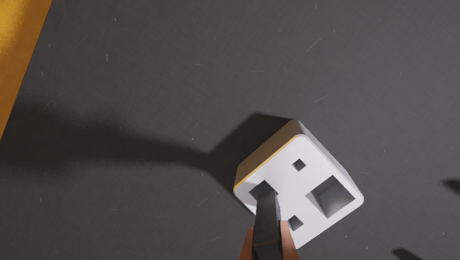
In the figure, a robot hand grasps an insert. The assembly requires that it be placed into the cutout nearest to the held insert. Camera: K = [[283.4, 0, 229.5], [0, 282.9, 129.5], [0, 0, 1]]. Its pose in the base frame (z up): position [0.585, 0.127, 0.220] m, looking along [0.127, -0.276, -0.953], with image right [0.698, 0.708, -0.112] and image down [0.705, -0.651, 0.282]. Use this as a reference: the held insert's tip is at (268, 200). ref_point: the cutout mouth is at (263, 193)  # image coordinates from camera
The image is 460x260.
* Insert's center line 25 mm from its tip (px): (268, 216)
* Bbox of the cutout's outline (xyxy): [249, 180, 278, 205]
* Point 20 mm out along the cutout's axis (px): (263, 208)
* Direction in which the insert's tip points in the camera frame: [0.13, -0.16, 0.98]
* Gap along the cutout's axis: 2 mm
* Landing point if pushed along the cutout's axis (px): (268, 198)
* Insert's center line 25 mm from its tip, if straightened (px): (269, 221)

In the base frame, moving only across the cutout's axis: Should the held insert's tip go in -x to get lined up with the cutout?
Yes

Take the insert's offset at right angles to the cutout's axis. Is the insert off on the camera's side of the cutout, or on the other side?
the other side

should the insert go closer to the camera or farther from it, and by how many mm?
closer to the camera, 5 mm

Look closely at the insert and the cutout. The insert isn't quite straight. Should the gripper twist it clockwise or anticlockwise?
anticlockwise

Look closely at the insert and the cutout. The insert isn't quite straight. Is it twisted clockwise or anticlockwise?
clockwise

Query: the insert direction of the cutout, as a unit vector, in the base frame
[0.00, 0.00, -1.00]

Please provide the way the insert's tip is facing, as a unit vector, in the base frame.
[0.11, -0.07, -0.99]

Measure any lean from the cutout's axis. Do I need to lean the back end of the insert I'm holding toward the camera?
No.

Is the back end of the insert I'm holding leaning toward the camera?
Yes.
